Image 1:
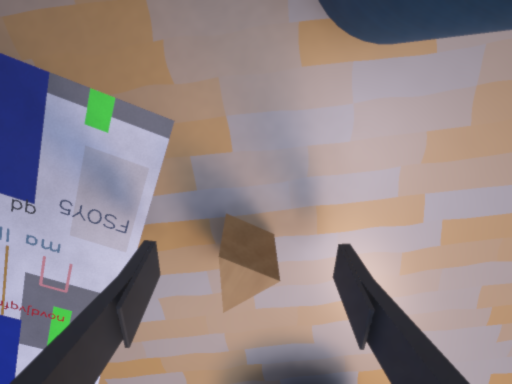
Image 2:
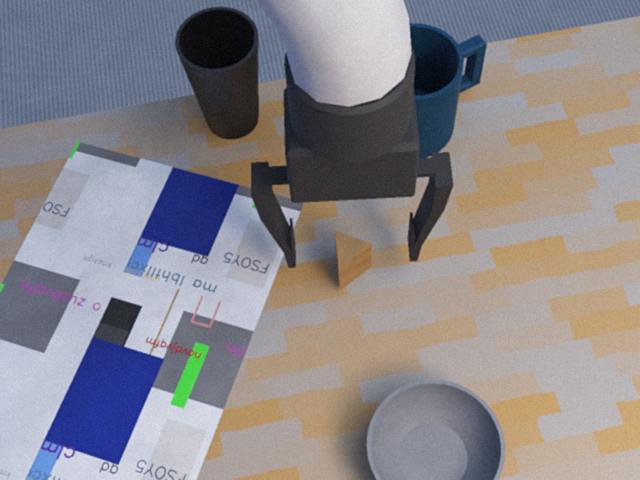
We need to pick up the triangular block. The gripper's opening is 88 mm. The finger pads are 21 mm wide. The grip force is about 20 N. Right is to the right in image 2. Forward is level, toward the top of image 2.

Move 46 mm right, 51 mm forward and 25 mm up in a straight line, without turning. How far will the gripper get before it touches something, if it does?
All the way
